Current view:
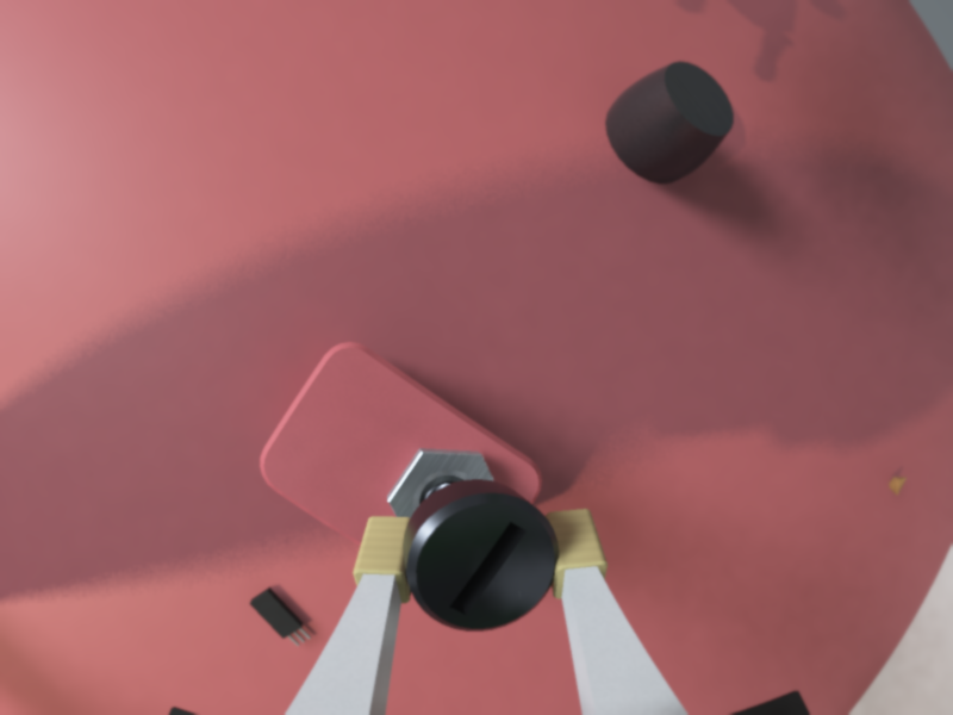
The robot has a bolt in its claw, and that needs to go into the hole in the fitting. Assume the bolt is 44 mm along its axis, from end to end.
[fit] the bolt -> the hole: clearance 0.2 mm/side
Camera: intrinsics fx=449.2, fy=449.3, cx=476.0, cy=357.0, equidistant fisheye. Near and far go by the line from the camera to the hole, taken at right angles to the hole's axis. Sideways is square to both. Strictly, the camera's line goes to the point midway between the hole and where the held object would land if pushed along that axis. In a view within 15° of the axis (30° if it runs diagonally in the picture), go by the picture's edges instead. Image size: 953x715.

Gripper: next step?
It's lined up and straight, so guide it straight in.

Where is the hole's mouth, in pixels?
(448, 504)

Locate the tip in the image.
(450, 506)

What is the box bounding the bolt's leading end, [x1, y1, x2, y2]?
[424, 481, 475, 530]

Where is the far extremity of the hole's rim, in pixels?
(461, 527)

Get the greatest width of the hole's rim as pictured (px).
57 px

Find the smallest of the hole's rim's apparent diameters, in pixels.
53 px

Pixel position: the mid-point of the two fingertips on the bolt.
(479, 531)

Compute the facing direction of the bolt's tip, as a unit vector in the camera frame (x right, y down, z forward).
[-0.22, 0.04, 0.98]

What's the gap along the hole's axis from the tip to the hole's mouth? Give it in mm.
2.2 mm

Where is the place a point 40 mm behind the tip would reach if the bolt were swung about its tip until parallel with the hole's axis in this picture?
(481, 562)

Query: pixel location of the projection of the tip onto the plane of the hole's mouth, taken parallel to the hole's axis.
(448, 504)
